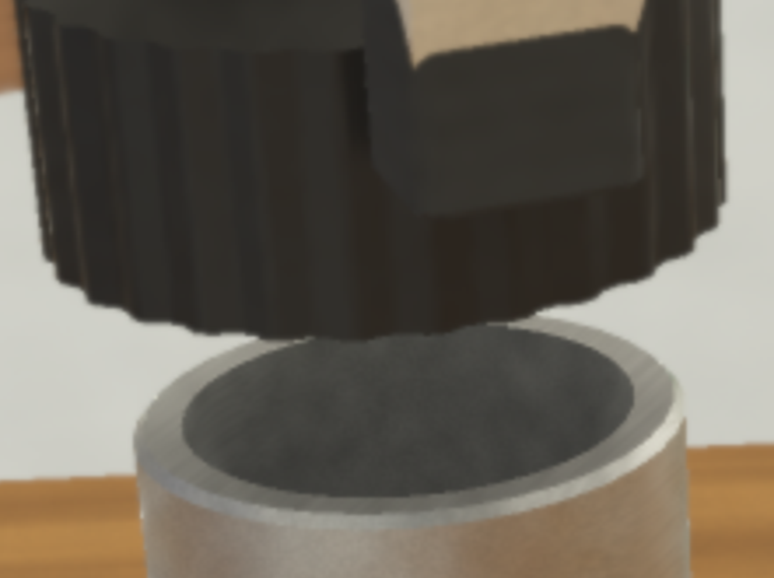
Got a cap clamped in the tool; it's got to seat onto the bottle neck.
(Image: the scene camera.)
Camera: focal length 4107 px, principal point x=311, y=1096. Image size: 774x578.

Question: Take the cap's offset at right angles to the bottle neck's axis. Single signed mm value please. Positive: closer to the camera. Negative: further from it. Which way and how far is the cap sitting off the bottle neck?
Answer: -1.3
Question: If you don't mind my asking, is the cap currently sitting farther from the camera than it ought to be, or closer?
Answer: farther
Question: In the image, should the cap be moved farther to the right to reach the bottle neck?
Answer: Yes
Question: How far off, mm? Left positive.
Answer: 0.6 mm
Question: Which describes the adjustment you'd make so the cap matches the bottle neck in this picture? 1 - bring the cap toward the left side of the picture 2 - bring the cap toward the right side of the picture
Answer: 2
